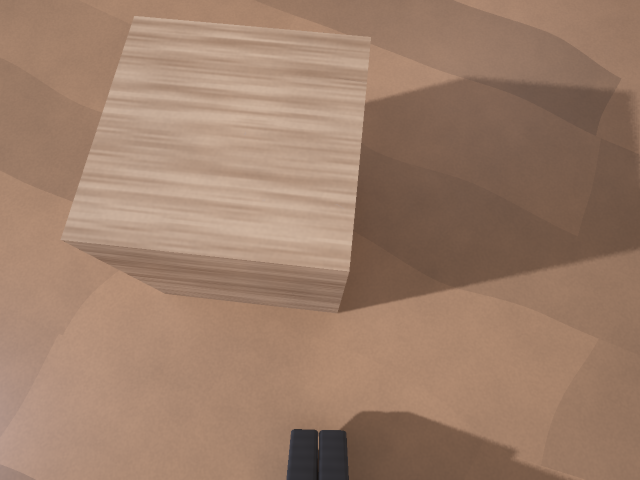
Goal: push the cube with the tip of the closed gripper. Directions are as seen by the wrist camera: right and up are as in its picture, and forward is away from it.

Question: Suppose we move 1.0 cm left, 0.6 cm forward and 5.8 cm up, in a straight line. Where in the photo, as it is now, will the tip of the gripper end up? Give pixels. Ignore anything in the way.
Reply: [283, 222]

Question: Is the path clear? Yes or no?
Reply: No

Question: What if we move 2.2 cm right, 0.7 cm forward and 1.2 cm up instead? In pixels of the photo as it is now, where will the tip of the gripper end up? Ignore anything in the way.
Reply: [400, 393]

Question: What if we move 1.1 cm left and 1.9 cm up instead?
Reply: [276, 376]
